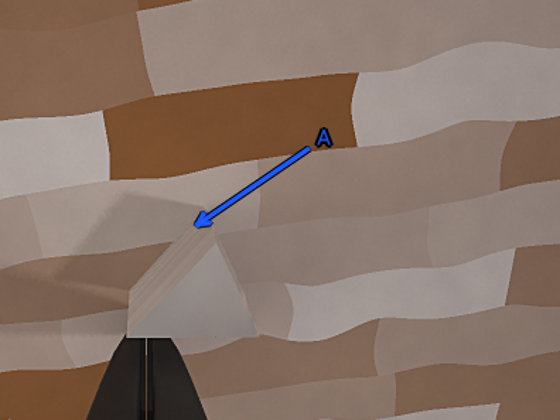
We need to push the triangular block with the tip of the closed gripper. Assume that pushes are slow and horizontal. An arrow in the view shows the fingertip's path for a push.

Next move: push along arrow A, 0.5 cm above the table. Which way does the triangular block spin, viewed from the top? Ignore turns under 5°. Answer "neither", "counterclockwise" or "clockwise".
counterclockwise
